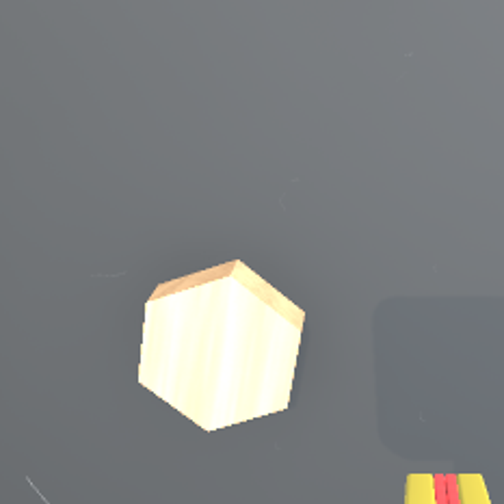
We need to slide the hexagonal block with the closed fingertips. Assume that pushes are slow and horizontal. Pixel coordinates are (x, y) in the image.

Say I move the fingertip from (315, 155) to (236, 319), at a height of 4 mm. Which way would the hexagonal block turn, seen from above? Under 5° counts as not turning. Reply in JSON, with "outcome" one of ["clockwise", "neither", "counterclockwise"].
{"outcome": "neither"}
